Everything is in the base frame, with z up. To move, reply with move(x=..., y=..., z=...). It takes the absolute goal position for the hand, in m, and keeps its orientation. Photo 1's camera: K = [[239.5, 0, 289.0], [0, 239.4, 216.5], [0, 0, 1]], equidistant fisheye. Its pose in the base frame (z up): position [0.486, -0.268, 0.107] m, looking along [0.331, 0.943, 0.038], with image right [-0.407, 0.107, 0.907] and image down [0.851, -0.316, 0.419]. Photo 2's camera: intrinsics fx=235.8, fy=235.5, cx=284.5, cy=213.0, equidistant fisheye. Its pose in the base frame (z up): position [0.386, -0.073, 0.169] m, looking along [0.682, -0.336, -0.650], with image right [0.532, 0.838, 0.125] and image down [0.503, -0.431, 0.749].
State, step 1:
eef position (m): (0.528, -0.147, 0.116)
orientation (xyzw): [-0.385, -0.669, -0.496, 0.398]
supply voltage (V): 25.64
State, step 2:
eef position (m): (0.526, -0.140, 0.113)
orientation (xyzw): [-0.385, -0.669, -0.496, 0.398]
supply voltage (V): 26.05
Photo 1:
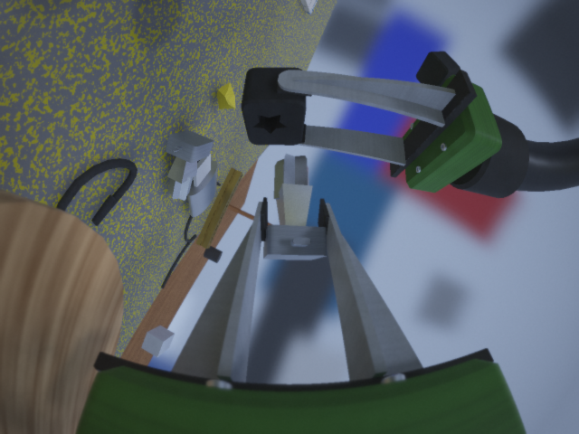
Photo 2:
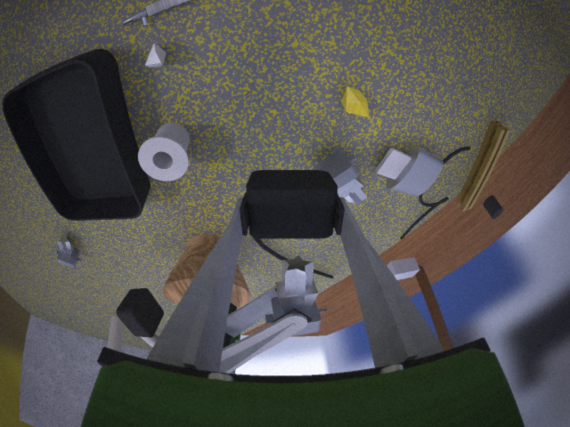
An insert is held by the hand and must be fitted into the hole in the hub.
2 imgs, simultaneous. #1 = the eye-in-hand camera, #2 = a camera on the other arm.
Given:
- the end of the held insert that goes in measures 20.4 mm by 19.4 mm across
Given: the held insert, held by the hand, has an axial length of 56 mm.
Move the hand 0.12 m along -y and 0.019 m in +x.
move(x=0.545, y=-0.260, z=0.113)
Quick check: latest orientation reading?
[-0.385, -0.669, -0.496, 0.398]
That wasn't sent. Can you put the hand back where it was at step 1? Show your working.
Now at (0.526, -0.140, 0.113)
Move by (0.002, -0.007, 0.003)
x: 0.526 + 0.002 = 0.528
y: -0.140 - 0.007 = -0.147
z: 0.113 + 0.003 = 0.116
=> move(x=0.528, y=-0.147, z=0.116)
